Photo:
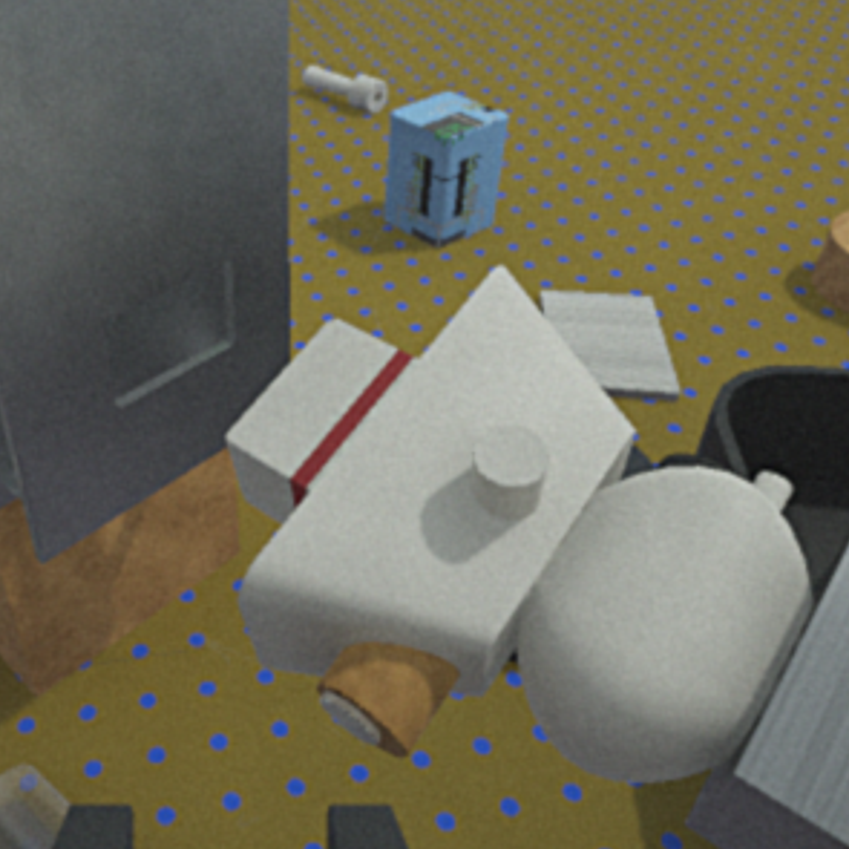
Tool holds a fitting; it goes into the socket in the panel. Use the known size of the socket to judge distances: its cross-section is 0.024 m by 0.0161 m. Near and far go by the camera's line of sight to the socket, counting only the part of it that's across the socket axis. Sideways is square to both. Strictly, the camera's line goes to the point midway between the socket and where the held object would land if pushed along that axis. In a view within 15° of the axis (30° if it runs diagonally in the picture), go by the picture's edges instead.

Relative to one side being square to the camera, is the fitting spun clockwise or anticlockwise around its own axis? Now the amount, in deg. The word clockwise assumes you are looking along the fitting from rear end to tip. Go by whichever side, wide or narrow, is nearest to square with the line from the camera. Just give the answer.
26° clockwise
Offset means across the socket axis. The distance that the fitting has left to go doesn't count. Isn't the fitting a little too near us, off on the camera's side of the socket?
Yes
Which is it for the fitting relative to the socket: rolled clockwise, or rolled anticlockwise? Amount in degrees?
15° anticlockwise
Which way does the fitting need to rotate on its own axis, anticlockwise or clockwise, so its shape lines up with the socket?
Clockwise
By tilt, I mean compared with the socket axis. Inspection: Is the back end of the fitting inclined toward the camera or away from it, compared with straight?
The back end is inclined 9° away from the camera.
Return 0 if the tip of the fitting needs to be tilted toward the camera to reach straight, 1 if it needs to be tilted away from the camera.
1
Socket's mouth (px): x=174, y=333
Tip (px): x=285, y=407
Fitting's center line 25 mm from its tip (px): x=454, y=503
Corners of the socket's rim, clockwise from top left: x=103, y=321, x=231, y=257, x=235, y=343, x=116, y=410
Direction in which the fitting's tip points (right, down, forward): [-0.76, -0.43, 0.48]
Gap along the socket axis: 27 mm
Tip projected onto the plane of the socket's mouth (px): x=153, y=322
